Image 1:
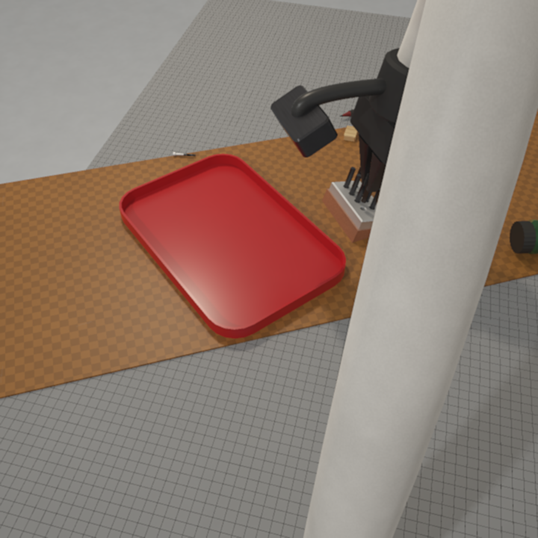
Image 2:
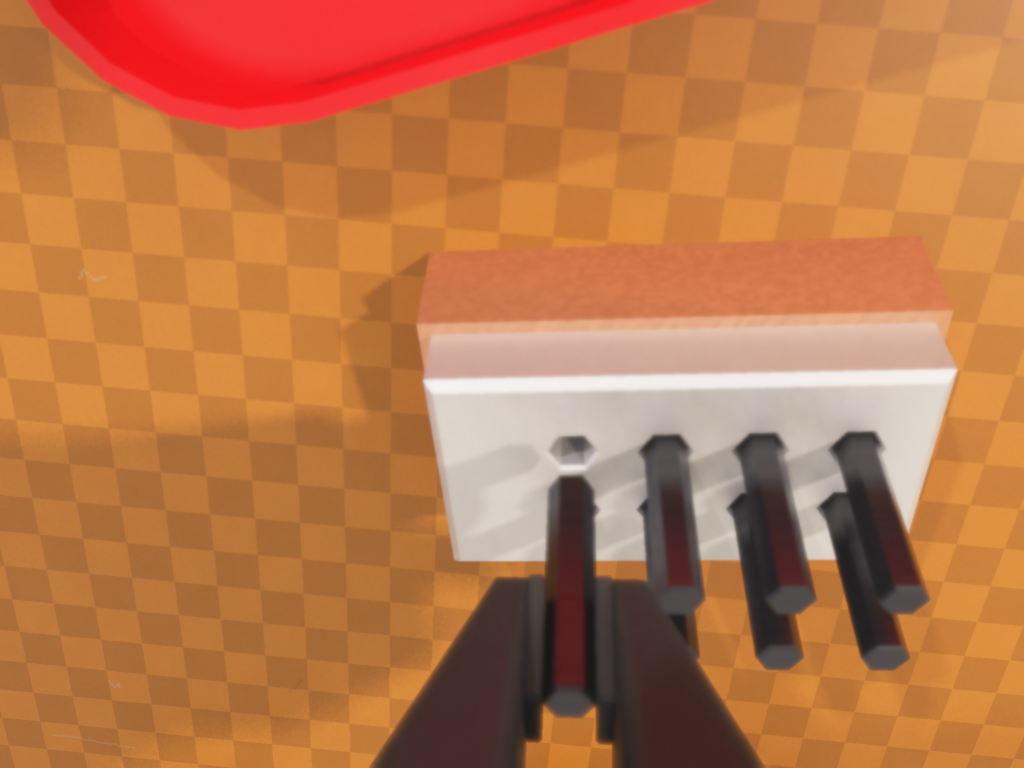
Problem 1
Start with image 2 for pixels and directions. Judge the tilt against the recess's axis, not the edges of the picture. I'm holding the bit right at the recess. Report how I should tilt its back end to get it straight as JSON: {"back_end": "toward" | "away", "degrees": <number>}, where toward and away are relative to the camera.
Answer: {"back_end": "away", "degrees": 4}
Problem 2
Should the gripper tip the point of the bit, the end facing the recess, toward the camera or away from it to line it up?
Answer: Toward the camera
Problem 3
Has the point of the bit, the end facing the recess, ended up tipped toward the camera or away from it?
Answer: Away from it
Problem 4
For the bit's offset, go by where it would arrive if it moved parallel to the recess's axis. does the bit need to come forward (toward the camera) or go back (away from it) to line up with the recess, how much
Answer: back, 3.2 mm
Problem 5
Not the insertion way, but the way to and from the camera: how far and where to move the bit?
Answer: 3.2 mm farther from the camera
